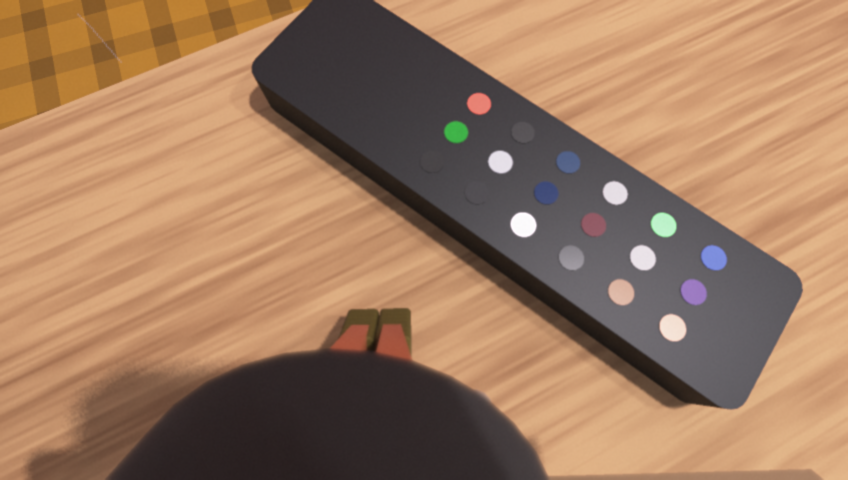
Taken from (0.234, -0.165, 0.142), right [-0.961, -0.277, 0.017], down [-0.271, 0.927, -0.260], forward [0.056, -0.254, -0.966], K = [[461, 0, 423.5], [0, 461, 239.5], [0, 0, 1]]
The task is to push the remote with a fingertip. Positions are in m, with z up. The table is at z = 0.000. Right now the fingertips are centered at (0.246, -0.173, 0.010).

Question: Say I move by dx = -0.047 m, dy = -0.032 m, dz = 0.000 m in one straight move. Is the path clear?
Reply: No.

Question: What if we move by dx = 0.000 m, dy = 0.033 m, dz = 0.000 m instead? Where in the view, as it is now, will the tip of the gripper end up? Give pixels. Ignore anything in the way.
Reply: (342, 446)

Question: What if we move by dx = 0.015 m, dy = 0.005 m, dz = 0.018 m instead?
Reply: (308, 322)
